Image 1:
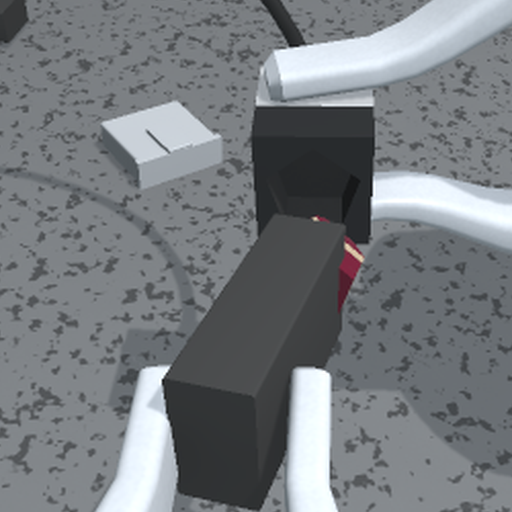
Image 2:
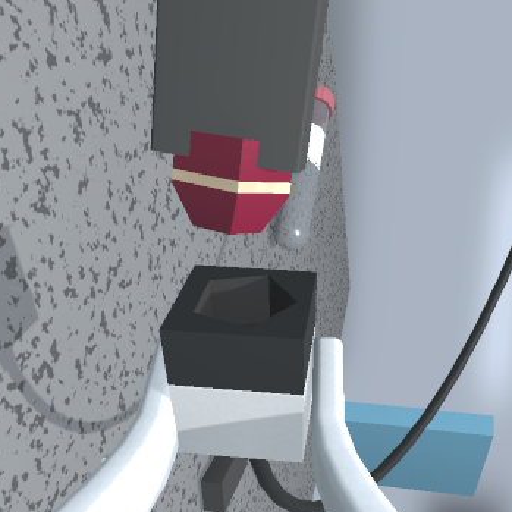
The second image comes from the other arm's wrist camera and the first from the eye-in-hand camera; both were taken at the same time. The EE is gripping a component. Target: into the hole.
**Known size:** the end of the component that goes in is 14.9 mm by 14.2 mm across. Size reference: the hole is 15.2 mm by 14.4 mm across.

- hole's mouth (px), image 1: (313, 193)
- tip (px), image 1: (324, 245)
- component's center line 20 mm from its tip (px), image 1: (285, 317)
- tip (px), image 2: (226, 227)
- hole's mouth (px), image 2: (244, 298)
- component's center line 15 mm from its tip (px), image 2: (237, 107)
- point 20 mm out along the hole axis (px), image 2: (236, 164)
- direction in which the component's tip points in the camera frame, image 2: [-0.15, 0.92, 0.37]
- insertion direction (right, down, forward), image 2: [-0.02, 0.81, 0.59]
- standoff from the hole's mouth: 12.2 mm
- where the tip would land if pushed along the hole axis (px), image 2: (231, 305)
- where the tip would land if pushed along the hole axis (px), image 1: (325, 200)
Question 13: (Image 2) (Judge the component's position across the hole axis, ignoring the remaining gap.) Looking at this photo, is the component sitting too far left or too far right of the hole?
It's sitting too far left.
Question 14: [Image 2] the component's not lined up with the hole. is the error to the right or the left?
to the left
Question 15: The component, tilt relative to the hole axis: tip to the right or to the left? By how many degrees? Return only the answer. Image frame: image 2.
9° left
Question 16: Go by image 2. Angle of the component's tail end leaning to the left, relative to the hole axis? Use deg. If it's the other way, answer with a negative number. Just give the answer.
-9
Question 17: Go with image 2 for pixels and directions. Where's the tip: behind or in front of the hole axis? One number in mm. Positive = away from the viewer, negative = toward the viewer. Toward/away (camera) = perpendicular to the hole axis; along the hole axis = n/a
-1.7
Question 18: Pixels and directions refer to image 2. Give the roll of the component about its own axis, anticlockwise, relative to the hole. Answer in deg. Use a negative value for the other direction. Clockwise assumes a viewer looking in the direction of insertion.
0
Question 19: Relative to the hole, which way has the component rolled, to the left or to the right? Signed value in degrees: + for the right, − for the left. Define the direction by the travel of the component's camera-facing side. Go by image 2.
0
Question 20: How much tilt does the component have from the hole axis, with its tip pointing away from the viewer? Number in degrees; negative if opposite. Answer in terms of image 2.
-13
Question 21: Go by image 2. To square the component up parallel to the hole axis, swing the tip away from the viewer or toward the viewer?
away
